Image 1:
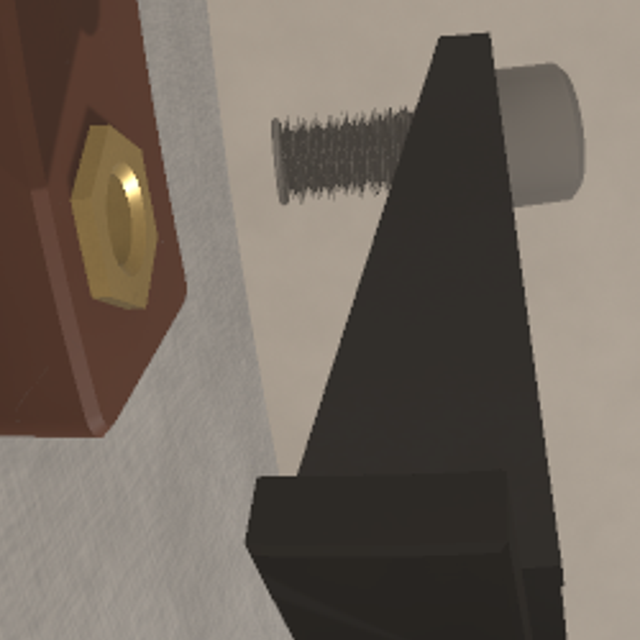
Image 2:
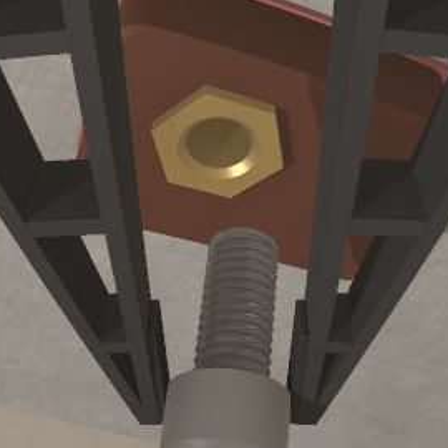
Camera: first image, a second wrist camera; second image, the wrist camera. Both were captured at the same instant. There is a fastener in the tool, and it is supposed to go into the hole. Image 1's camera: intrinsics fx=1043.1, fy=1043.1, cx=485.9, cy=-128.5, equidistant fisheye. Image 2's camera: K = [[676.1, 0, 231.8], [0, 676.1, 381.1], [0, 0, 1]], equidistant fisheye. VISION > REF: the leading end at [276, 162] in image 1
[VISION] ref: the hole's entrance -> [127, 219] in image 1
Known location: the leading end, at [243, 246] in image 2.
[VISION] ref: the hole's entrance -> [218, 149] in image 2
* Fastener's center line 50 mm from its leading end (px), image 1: [560, 131]
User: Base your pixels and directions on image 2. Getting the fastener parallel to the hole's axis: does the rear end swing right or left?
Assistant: Right
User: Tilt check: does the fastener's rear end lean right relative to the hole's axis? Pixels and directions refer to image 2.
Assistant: No
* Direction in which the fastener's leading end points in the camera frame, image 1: [-0.98, 0.07, -0.18]
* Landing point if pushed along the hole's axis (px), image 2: [242, 165]
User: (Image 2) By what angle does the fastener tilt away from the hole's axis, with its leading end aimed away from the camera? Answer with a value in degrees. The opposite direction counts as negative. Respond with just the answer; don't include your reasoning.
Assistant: -6
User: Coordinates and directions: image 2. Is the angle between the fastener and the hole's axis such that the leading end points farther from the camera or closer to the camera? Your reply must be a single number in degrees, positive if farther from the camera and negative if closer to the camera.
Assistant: -6
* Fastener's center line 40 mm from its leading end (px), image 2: [227, 412]
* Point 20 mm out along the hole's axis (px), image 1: [236, 212]
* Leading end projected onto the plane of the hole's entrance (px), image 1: [124, 173]
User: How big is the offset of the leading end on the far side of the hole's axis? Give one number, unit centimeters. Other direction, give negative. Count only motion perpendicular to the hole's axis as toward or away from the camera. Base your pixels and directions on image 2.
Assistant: 0.6
